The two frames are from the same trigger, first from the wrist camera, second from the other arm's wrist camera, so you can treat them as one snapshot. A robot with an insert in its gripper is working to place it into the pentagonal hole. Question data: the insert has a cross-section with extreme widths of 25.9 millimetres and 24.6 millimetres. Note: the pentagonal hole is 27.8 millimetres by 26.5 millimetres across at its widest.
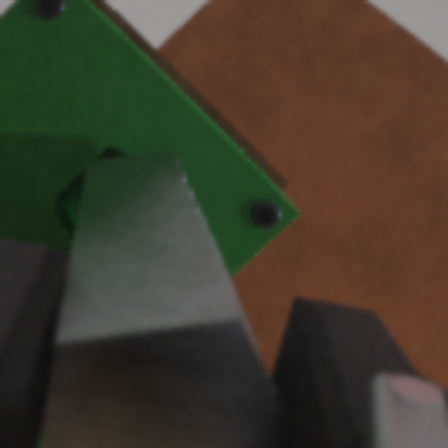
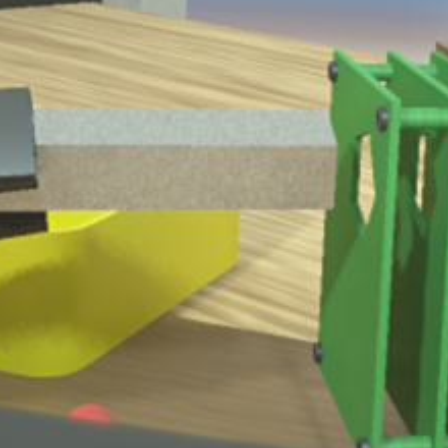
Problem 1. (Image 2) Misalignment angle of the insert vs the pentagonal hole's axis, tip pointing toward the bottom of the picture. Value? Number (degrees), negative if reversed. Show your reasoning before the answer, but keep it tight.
Tip at (326, 164)
50 mm back along its center line: (125, 164)
If it were straight, that would be at (125, 164)
The difference has a component of 0.0 px toward the top of the picture
At about 4.14 px/mm, that's 0.0 / 4.14 = 0.0 mm
Its tail end leans asin(0.0 / 50) = 0° that way
So: 0
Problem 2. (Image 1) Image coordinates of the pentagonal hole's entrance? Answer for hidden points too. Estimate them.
(120, 214)
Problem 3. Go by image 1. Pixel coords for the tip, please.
(137, 211)
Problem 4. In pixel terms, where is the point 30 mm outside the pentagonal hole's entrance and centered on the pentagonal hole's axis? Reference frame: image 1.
(121, 256)
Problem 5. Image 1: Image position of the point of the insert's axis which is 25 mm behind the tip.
(141, 246)
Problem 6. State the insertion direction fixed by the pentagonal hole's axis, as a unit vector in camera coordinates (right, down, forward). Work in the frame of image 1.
[-0.09, -0.44, 0.89]
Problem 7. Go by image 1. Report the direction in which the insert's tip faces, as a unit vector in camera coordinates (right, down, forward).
[-0.09, -0.44, 0.89]
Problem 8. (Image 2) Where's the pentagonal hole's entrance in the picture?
(361, 181)
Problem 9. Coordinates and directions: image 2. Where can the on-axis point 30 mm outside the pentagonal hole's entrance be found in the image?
(244, 181)
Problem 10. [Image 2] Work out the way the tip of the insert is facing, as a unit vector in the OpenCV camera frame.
[0.98, 0.03, 0.21]
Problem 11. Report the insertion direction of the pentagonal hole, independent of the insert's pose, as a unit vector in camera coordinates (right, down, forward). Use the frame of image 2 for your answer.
[0.98, 0.03, 0.21]
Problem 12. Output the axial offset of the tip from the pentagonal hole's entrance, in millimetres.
9.3
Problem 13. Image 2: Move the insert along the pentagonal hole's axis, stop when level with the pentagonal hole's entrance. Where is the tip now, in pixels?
(363, 164)
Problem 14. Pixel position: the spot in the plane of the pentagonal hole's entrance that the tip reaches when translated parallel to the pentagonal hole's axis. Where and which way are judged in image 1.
(136, 200)
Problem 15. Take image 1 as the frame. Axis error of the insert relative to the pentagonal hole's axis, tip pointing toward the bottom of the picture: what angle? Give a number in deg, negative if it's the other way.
0
